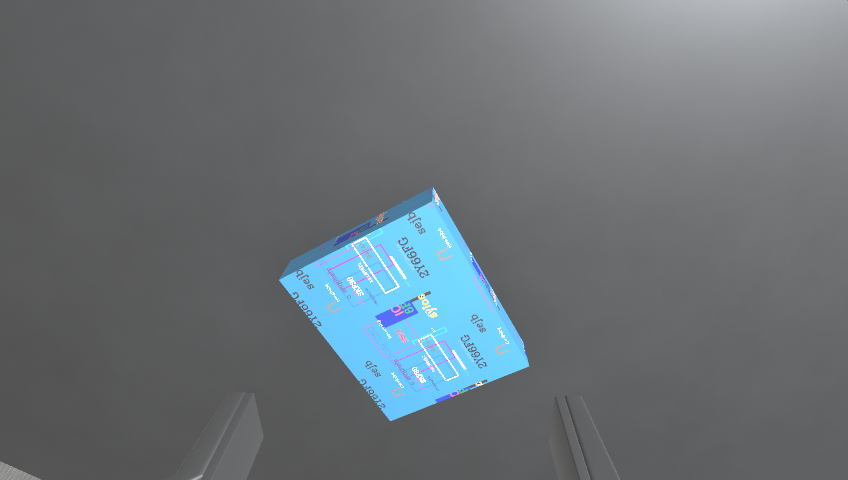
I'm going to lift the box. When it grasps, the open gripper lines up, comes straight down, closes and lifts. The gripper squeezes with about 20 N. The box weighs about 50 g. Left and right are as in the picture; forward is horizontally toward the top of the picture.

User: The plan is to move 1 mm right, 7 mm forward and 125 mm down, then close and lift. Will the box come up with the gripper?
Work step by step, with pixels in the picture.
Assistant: Open fingertips: [346, 211] and [503, 211]
Their height above the table: 10 mm
Way in: clear.
The fingers overlap it by 10 mm from their tips.
They only catch its edge, so the first finger pushes it aside.
Answer: No
